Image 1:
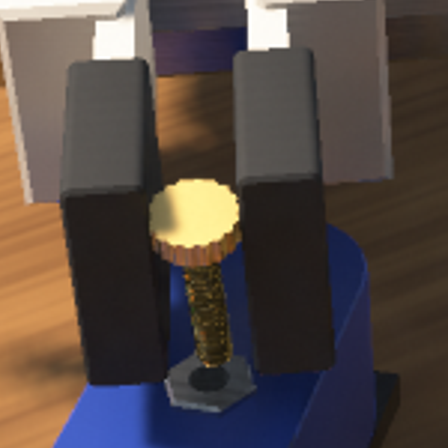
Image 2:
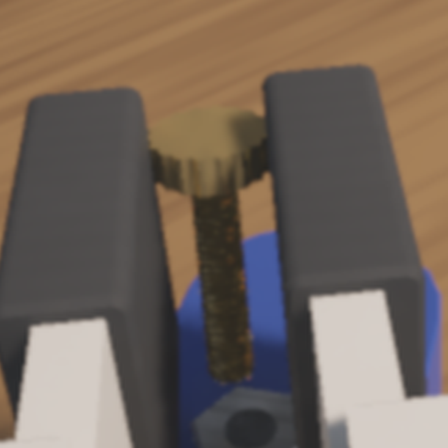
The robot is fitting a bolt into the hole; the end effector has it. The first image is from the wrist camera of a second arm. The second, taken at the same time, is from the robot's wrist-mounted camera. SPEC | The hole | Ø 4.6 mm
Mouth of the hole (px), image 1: [209, 378]
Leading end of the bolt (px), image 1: [215, 353]
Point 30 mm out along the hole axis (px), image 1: [184, 158]
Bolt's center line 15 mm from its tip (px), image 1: [200, 260]
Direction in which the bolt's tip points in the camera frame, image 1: [0.02, 0.67, 0.74]
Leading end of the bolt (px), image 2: [231, 370]
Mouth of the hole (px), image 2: [250, 428]
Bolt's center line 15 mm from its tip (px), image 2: [216, 215]
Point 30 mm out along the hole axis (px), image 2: [214, 143]
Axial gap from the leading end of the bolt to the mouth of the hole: 5.2 mm
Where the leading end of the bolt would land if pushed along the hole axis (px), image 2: [237, 412]
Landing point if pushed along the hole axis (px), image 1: [218, 389]
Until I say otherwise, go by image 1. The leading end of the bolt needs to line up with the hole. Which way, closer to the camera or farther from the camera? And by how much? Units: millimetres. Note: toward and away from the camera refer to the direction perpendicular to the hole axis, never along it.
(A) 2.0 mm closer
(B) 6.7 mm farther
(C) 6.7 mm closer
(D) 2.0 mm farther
D
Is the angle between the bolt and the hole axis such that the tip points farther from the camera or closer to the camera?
Farther
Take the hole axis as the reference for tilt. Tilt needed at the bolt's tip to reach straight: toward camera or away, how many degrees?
Toward, 9°
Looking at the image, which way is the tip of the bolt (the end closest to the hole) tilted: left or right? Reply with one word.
right
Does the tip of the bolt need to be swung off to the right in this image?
No.
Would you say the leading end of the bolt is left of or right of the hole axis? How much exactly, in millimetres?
0.9 mm right
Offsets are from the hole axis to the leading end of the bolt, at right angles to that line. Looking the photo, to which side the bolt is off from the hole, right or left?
Right
